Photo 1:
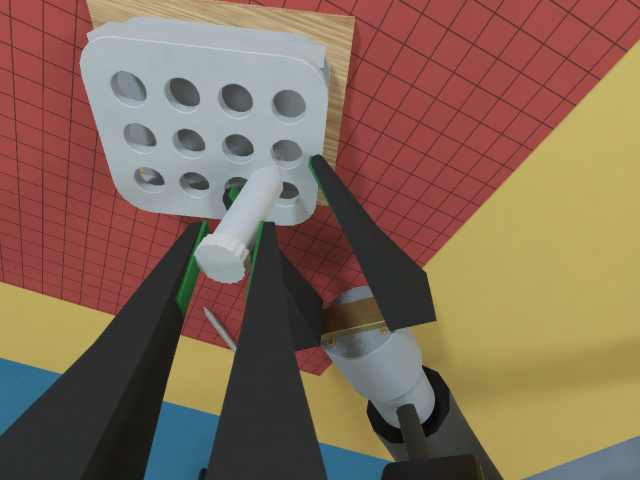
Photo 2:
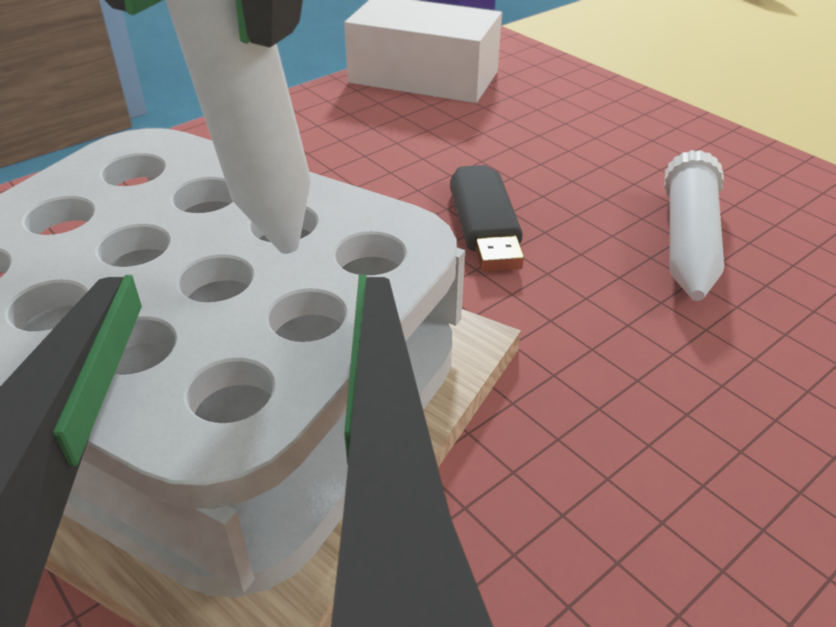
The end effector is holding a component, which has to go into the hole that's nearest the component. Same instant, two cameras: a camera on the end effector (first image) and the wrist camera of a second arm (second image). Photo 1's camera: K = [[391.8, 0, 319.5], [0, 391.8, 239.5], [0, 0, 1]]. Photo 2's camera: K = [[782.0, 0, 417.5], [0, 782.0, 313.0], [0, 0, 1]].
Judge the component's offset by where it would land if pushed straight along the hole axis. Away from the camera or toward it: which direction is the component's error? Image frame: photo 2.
Away from the camera.
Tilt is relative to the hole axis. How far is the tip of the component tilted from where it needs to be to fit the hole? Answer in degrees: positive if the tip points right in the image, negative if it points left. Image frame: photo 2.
+7.7°
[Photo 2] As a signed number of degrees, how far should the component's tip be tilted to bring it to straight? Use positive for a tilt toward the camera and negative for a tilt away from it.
-5.5°
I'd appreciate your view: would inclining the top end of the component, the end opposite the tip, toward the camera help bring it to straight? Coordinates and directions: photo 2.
Yes
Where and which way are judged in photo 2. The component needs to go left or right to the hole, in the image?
Right
